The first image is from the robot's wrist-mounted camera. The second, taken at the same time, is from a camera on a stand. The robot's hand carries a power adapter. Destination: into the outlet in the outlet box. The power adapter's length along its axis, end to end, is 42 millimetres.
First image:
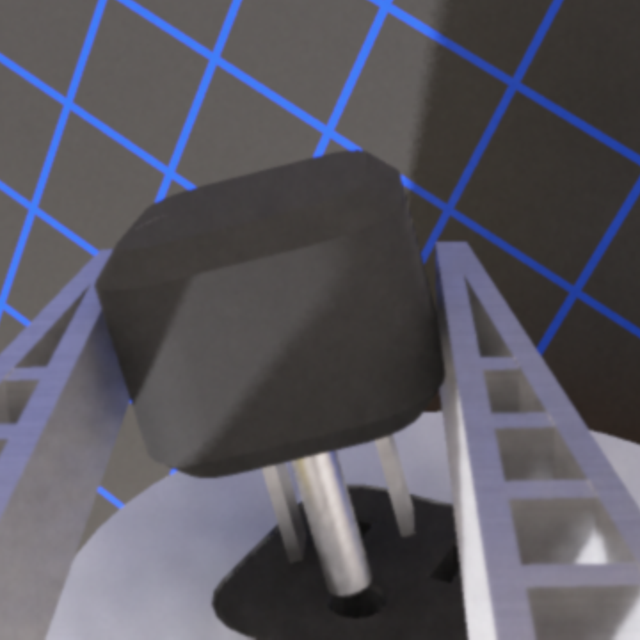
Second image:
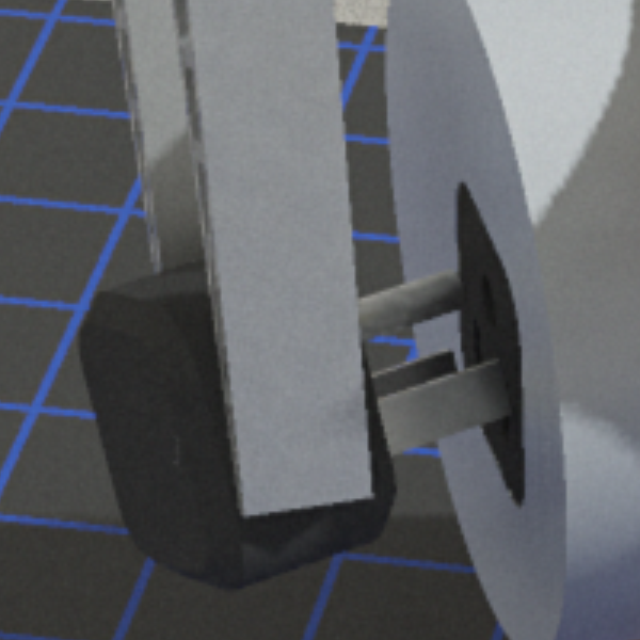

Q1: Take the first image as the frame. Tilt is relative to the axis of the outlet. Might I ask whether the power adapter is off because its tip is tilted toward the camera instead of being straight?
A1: Yes
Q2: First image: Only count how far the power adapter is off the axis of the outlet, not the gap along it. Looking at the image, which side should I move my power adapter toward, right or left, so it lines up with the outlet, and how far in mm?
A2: Right, 3 mm
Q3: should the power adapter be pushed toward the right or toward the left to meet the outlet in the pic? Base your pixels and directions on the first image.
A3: toward the right
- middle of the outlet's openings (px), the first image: [380, 570]
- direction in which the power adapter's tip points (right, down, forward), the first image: [0.25, 0.95, 0.21]
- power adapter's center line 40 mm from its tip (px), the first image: [252, 211]
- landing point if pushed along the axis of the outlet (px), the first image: [352, 580]
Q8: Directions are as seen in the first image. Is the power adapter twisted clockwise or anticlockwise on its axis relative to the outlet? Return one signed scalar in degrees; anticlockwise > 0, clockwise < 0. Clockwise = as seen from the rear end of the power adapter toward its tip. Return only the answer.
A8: 26
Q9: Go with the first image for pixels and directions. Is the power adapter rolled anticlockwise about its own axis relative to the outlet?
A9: yes
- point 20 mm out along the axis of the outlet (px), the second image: [319, 373]
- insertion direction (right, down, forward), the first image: [0.01, 0.95, 0.32]
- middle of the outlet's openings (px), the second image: [489, 344]
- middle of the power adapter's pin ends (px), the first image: [352, 560]
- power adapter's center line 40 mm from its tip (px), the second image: [155, 444]
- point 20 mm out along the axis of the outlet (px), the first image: [379, 407]
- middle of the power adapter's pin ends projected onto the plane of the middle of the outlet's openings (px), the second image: [493, 333]
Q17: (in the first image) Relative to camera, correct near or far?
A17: Far
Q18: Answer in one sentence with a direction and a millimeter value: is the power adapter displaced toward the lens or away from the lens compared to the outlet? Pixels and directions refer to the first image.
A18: It is displaced 2 mm toward the lens.
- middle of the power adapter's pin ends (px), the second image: [471, 337]
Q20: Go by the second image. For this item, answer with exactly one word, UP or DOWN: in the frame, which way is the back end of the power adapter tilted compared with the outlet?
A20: DOWN
